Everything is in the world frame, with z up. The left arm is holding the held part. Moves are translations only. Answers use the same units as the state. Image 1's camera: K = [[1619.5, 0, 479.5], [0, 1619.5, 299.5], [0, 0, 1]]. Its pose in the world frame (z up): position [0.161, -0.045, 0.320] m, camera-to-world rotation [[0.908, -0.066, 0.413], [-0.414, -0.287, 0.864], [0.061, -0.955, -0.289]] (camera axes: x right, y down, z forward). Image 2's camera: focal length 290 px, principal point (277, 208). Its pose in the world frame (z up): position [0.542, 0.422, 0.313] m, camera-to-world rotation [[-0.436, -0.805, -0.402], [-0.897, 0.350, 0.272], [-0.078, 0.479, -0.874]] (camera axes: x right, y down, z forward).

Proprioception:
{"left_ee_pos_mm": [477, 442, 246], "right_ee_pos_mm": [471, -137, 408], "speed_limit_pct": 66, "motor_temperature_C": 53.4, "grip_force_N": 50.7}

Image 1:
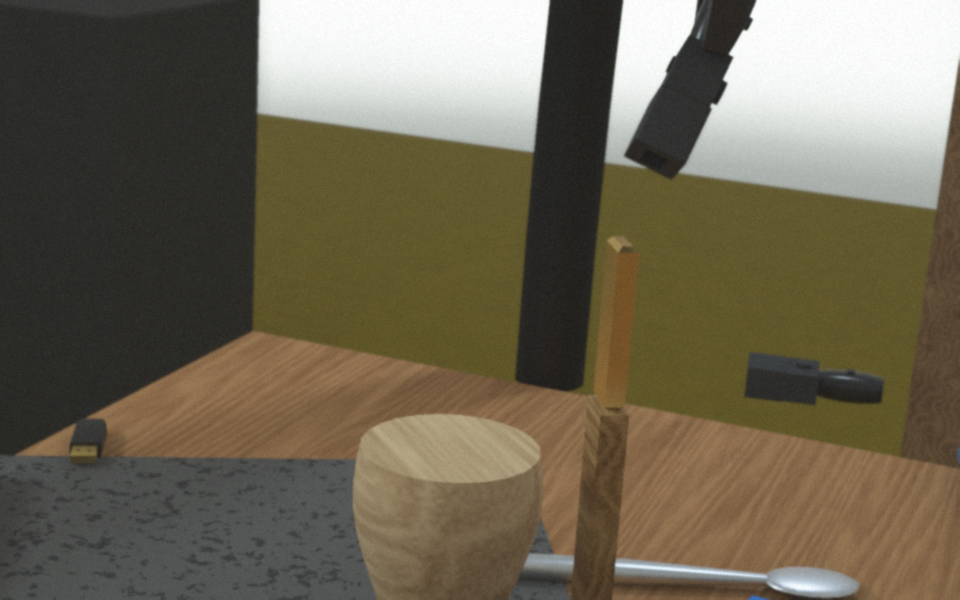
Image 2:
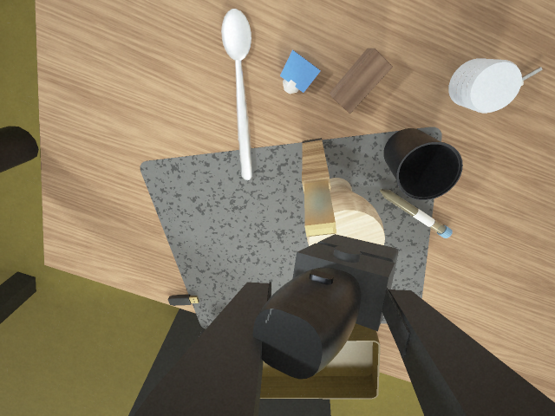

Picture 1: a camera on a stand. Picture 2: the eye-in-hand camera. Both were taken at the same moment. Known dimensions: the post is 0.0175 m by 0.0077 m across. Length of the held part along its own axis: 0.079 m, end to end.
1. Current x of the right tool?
471
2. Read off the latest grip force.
50.7 N
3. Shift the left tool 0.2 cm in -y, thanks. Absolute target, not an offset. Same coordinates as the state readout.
[477, 440, 246]
